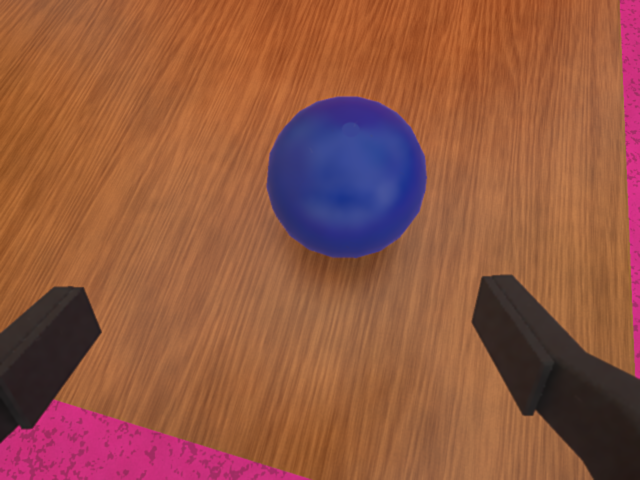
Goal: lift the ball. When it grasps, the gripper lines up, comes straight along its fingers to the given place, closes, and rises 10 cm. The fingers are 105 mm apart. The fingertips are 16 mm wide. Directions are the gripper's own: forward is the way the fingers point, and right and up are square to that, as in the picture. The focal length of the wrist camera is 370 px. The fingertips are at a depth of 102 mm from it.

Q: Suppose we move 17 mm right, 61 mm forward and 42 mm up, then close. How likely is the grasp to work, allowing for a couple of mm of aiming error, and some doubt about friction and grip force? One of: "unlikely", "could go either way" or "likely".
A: unlikely

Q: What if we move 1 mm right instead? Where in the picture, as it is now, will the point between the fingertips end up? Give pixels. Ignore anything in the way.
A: [288, 304]

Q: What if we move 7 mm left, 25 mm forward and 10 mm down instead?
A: [271, 282]

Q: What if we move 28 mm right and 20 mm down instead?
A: [381, 353]

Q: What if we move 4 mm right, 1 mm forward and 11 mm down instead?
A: [302, 330]

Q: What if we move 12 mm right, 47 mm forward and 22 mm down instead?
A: [325, 273]

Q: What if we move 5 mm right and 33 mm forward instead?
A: [306, 245]

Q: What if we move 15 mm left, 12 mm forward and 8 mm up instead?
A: [234, 260]

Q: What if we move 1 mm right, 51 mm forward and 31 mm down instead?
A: [299, 286]
